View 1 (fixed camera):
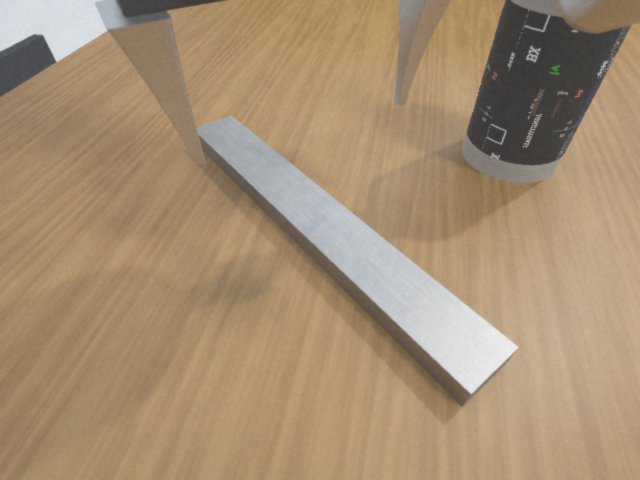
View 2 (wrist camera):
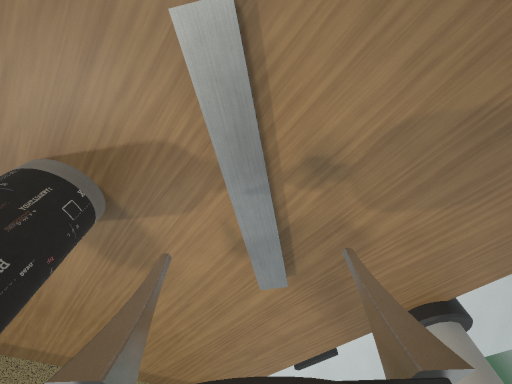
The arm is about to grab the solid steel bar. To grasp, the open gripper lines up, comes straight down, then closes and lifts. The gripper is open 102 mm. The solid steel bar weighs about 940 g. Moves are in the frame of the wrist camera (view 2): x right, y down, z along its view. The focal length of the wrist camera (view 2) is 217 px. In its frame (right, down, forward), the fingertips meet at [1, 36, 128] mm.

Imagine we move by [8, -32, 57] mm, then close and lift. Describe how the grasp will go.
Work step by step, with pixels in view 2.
Open fingertips: [206, 198] and [325, 194]
Their height above the table: 6 mm
Way in: clear.
The fingers overlap it by 8 mm from their tips.
Width at the pads: 33 mm
Once gripped, the pads press on it about 10° from head-on.
Weight: about 940 g
Center of mass: [251, 197], 1 mm horizontally from the middle of where it's gripped
The pads can hold that.
Answer: It's held firmly, and lifts cleanly.

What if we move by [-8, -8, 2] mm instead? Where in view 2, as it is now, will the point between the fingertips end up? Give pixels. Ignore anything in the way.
[243, 239]

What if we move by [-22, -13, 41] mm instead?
[228, 222]

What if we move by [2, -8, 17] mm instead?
[259, 233]

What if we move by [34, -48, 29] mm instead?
[304, 175]

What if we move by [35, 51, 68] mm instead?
[295, 289]

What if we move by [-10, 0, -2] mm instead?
[240, 254]

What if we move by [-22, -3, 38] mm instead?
[227, 235]
